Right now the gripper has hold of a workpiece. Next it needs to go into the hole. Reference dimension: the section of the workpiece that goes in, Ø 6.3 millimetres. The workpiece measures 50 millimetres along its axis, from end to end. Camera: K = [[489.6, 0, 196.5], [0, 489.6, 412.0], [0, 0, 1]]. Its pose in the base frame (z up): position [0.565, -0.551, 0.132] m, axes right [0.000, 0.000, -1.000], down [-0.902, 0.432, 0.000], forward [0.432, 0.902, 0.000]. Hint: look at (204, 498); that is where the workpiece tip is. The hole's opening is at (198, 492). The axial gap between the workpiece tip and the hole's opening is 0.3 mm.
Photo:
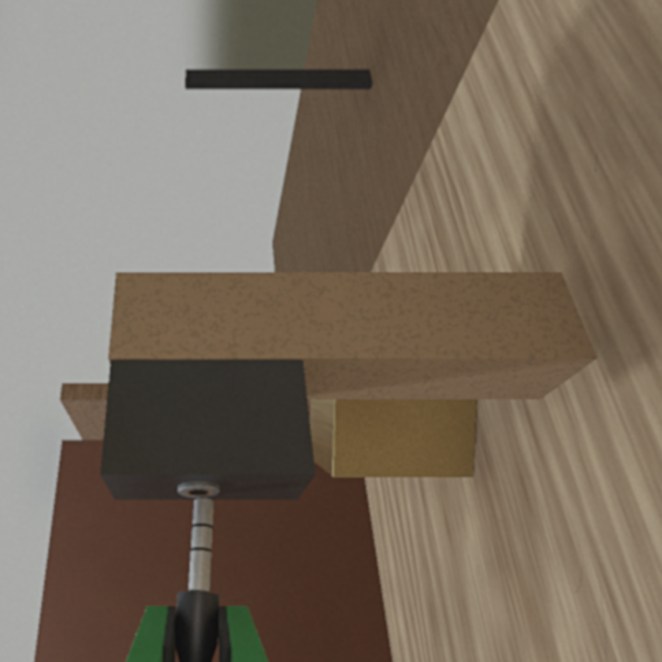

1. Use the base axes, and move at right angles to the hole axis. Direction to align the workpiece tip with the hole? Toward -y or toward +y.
-y

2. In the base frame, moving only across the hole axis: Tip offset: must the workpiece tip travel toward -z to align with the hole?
no

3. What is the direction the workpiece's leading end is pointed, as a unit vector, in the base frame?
[1.00, 0.03, -0.06]

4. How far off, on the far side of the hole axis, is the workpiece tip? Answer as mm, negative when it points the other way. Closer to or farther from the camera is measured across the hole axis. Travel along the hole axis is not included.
6.2

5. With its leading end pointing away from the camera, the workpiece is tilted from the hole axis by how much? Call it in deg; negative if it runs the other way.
2

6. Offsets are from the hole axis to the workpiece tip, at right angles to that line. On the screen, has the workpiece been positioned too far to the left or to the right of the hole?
It has been positioned too far to the right.

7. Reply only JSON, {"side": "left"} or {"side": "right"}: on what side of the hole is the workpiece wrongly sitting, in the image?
{"side": "right"}

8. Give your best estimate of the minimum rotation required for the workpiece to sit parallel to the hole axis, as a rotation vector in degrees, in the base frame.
[0, -3, -1]

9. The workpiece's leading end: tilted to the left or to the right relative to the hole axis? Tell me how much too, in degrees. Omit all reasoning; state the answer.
right, 3°

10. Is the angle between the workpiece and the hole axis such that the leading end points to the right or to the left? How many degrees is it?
right, 3°

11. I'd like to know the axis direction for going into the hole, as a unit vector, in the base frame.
[1.00, 0.00, 0.00]

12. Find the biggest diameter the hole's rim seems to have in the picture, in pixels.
21 px

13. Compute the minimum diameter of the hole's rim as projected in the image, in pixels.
6 px

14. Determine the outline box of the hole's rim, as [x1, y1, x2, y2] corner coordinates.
[188, 489, 208, 495]

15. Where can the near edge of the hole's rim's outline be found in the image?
(198, 489)

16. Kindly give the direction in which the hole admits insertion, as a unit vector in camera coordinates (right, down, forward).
[0.00, -0.90, 0.43]

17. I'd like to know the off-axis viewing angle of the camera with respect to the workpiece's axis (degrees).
73°

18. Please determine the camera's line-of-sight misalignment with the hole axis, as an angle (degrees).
74°

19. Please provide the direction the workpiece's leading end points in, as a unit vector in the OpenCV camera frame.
[0.06, -0.89, 0.45]

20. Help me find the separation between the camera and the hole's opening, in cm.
15.9 cm

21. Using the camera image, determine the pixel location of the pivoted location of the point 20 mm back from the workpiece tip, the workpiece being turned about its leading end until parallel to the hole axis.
(204, 561)

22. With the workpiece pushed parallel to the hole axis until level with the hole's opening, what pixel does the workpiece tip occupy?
(204, 497)

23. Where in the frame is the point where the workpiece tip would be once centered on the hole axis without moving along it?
(198, 493)

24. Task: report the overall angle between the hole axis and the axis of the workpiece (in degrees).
4°
